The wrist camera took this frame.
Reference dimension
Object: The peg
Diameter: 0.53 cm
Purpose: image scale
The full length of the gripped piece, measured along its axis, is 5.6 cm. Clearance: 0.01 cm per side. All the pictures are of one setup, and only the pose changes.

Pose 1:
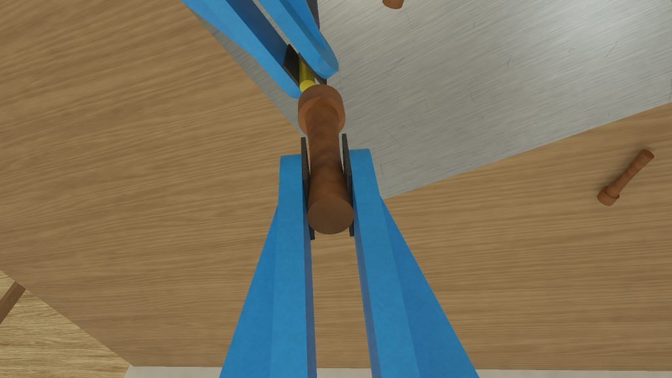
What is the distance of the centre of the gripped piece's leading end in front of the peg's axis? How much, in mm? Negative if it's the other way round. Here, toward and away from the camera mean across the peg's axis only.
0.0
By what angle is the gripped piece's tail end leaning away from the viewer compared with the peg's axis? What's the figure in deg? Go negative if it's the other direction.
-10.2
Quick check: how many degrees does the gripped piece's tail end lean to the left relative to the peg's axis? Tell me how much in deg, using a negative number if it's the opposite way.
0.1
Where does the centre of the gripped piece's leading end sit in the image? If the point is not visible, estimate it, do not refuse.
(320, 105)

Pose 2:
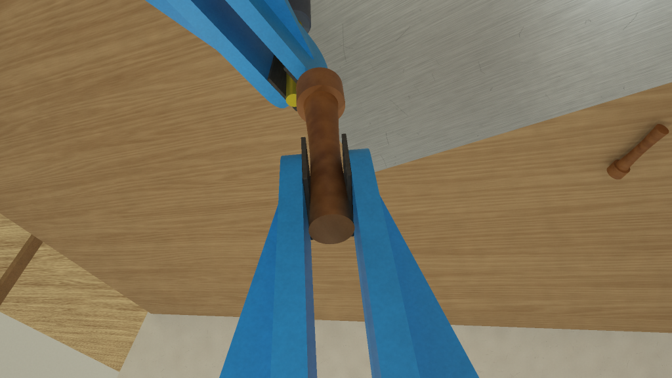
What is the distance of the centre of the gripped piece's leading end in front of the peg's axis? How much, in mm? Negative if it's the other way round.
6.6
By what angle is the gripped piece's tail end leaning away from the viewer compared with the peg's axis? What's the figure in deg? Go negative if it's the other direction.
-6.6
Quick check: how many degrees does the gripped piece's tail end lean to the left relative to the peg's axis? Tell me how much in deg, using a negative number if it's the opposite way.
-1.1
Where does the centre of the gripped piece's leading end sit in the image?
(319, 87)

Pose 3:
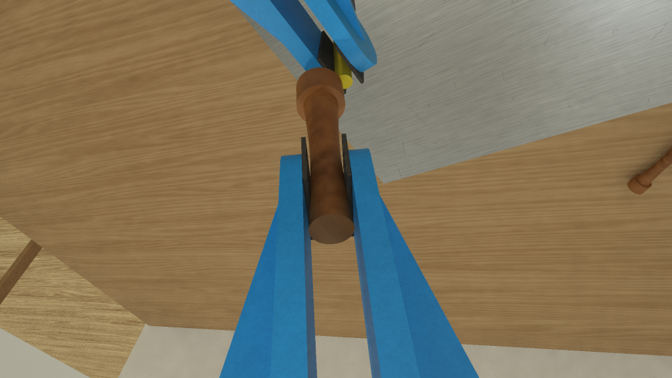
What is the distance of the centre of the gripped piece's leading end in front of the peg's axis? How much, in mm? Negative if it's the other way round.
-1.1
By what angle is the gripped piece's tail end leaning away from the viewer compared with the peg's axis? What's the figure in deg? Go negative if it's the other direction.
-4.3
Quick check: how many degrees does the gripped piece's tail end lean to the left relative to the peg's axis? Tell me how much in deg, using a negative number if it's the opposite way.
-2.5
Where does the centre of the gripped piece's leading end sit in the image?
(319, 87)

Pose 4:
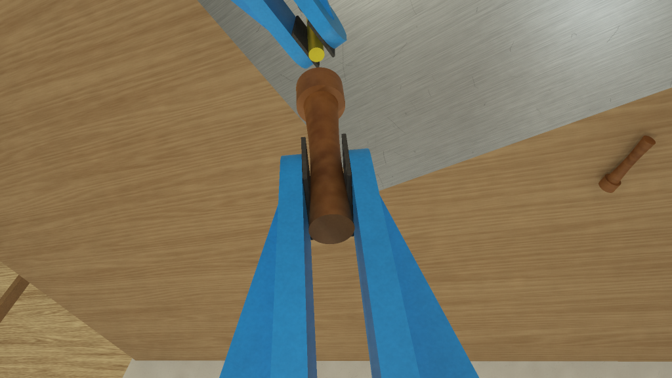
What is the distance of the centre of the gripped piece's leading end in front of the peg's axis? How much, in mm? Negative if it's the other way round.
0.0
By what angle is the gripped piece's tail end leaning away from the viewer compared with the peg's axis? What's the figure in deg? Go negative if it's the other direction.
0.0
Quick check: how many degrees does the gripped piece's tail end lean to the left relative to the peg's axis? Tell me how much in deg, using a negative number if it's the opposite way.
0.0
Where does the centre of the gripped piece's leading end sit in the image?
(319, 87)

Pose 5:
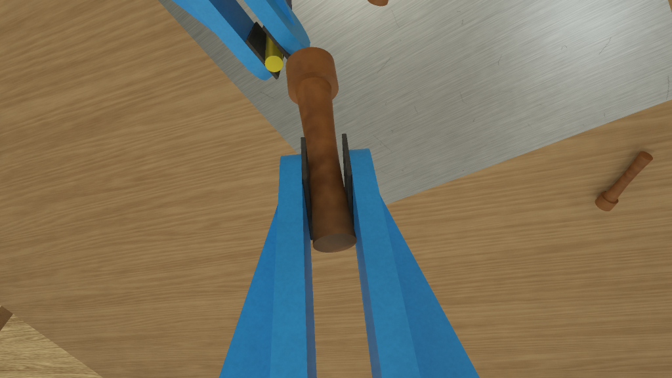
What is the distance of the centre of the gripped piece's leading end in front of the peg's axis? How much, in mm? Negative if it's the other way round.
1.4
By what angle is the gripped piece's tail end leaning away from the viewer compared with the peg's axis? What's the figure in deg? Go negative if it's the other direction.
16.4
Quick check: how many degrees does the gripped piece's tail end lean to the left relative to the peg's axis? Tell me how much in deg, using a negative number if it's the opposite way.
-3.2
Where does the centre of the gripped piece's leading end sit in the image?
(309, 65)

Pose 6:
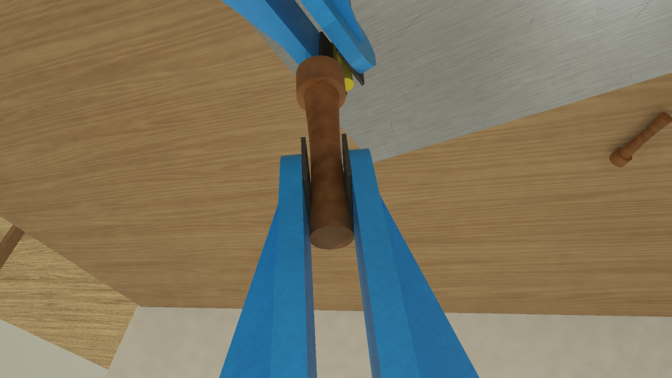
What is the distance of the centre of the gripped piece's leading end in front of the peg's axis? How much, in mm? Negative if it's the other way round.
6.6
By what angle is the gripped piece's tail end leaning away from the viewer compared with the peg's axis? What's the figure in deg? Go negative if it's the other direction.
0.0
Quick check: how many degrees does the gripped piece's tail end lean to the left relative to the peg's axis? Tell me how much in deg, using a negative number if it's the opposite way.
0.5
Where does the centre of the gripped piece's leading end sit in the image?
(319, 74)

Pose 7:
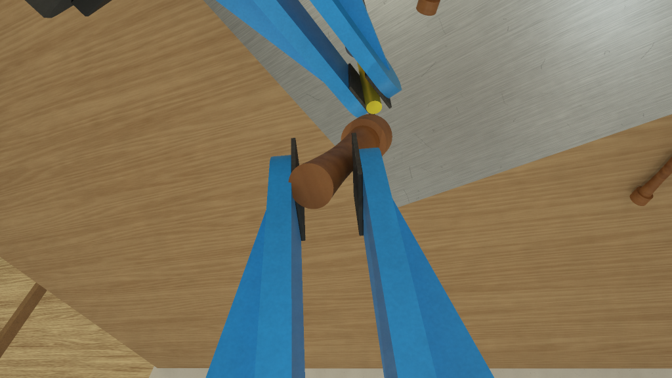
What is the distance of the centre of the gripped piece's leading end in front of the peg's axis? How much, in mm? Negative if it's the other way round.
-2.2
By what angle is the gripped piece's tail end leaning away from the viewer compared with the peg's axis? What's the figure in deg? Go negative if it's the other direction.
-31.5
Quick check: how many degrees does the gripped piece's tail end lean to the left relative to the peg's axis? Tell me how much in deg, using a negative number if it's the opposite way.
14.3
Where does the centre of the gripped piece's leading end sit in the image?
(370, 136)
